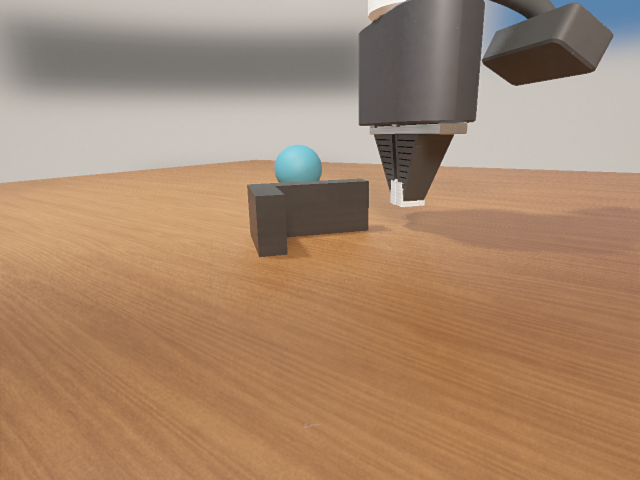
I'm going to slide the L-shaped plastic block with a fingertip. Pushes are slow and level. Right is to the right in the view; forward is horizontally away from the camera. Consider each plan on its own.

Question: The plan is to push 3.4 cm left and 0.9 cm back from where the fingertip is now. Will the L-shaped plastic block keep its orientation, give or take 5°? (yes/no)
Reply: yes

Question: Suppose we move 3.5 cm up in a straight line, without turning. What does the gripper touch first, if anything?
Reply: Nothing

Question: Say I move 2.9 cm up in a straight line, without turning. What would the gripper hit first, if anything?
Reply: Nothing

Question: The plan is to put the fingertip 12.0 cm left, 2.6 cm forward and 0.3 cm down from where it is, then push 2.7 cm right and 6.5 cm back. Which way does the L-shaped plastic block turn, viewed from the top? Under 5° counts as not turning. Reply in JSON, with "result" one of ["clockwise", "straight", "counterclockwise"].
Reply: {"result": "counterclockwise"}

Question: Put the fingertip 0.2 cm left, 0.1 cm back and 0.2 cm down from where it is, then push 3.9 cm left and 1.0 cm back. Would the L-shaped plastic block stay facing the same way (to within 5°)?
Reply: Yes

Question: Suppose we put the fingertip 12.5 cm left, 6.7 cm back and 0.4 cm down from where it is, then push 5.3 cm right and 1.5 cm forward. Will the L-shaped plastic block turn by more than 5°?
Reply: Yes.

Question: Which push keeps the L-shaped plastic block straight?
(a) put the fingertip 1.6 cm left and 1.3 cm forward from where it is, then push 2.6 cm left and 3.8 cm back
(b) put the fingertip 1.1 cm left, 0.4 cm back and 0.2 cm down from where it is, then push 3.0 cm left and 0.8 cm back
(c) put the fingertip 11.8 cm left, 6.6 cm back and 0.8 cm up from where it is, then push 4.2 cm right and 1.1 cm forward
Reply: (b)

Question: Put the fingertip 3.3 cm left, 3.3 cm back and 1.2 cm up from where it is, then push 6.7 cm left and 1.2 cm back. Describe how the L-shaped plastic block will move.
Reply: It slides, and turns clockwise by about 15° (seen from above).

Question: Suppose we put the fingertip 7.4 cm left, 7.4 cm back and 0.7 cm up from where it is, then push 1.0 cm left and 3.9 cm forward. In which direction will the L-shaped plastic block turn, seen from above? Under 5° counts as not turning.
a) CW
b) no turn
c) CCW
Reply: a

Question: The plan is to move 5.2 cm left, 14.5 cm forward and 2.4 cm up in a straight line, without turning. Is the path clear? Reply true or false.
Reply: true
